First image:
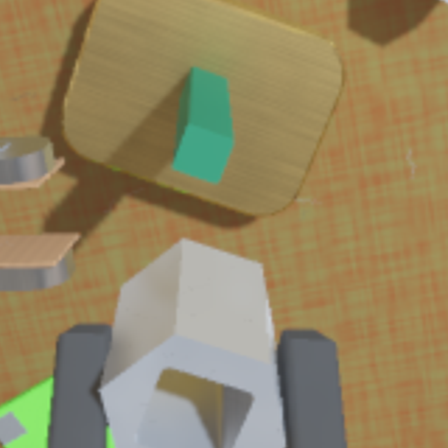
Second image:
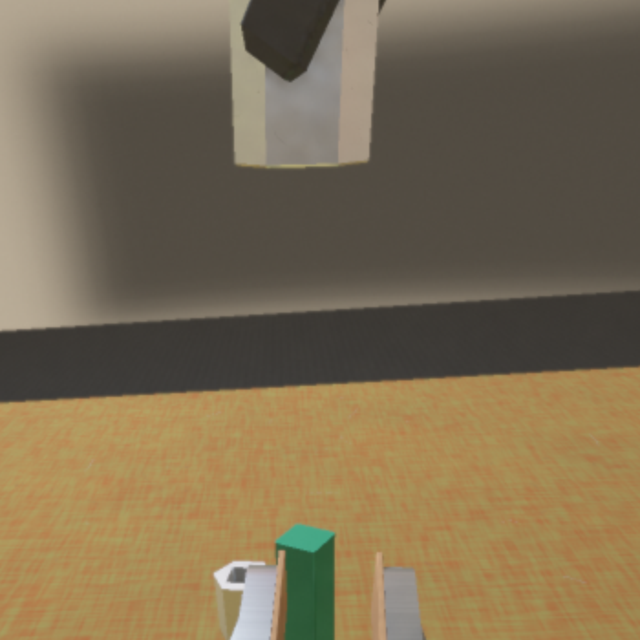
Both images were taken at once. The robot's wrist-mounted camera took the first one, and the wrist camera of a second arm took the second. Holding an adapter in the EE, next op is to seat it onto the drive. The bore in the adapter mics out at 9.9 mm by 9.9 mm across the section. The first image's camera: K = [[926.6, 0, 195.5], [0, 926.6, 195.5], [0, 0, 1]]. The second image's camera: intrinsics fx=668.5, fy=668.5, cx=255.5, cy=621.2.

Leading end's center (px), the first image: [198, 309]
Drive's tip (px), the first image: [203, 154]
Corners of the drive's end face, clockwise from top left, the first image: [188, 123], [235, 140], [218, 185], [171, 168]
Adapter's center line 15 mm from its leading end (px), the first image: [195, 376]
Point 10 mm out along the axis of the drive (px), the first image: [203, 170]
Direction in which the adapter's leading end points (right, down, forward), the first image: [0.02, -0.37, 0.93]
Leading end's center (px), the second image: [301, 164]
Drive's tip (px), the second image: [305, 537]
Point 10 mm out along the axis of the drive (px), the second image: [304, 492]
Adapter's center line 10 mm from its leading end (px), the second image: [302, 78]
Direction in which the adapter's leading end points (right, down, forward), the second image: [0.02, 0.80, 0.60]
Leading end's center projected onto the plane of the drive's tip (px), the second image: [308, 538]
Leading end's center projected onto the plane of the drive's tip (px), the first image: [200, 159]

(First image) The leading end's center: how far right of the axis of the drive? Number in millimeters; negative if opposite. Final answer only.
-0.5

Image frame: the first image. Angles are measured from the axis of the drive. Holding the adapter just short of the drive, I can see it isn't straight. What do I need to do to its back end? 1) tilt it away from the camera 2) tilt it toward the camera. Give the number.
2

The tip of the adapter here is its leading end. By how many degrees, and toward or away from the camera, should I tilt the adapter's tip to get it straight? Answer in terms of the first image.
3 degrees, away from the camera.
